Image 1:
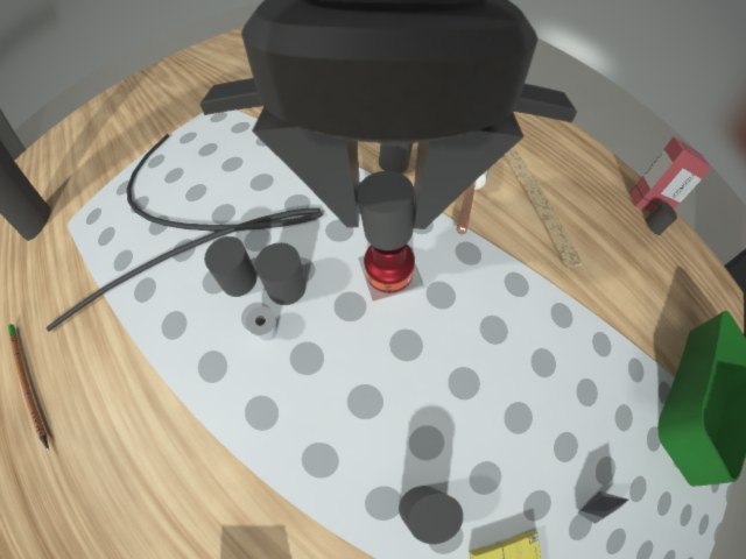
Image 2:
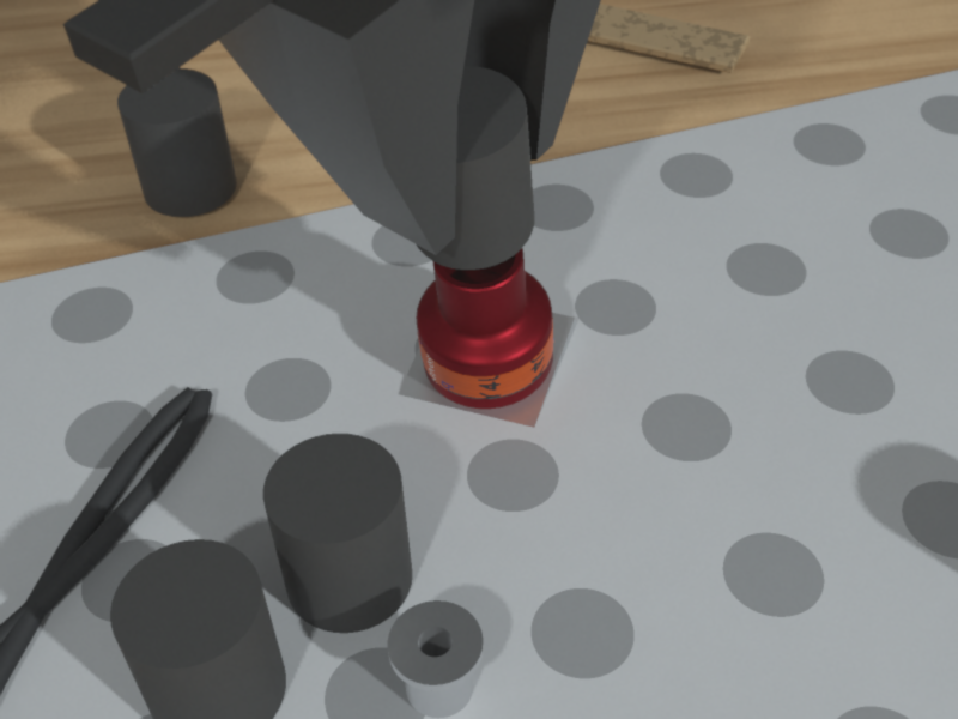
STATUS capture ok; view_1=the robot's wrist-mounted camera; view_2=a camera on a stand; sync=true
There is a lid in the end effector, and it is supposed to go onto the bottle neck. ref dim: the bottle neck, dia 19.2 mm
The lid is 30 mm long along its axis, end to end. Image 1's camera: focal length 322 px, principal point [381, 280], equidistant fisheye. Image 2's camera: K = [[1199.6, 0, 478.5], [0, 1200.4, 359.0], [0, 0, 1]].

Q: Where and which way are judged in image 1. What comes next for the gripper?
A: Tilt the lid's back end 2 deg to the right, pivoting on its leading end. Move the lid 1 mm toward the viewer. Then push it straight on.
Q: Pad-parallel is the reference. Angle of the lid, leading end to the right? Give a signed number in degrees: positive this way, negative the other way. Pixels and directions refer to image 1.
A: 4
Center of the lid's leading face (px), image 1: [388, 229]
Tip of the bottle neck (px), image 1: [388, 241]
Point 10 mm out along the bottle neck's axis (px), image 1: [388, 230]
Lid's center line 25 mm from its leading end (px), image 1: [385, 197]
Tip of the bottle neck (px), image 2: [477, 255]
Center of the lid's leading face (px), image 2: [472, 222]
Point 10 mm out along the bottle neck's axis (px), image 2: [474, 222]
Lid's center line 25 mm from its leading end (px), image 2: [460, 132]
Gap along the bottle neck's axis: 10 mm
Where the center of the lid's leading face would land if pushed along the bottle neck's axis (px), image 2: [475, 254]
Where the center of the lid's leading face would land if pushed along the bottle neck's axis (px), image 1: [388, 240]
